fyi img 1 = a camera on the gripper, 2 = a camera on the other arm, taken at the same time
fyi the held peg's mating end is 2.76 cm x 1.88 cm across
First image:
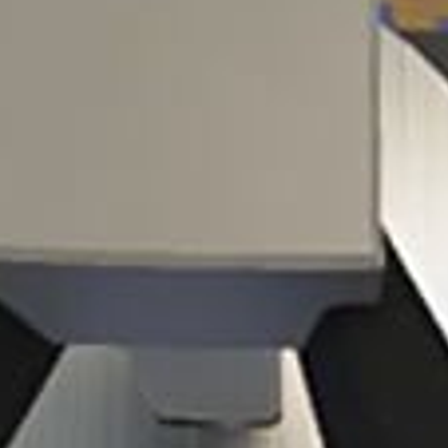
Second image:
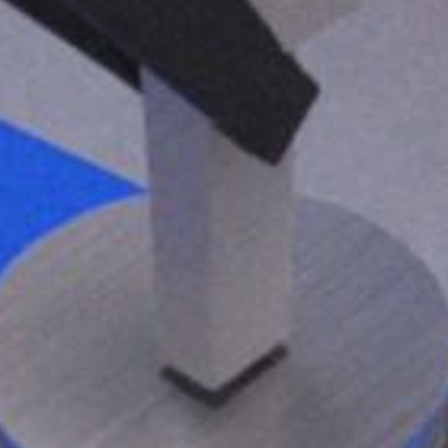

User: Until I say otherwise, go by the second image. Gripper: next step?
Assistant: It's lined up and straight, so guide it straight in.
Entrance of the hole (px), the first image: [220, 339]
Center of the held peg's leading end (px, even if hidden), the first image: [219, 333]
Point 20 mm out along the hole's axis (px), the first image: [214, 313]
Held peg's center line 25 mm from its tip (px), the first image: [211, 298]
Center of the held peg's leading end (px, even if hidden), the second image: [224, 347]
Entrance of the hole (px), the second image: [224, 362]
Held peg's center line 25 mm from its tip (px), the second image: [222, 265]
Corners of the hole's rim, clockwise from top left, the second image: [155, 373], [234, 316], [293, 350], [213, 411]
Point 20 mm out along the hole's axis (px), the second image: [223, 298]
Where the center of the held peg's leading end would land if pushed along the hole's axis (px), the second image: [224, 362]
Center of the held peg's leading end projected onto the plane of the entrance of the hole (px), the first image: [220, 339]
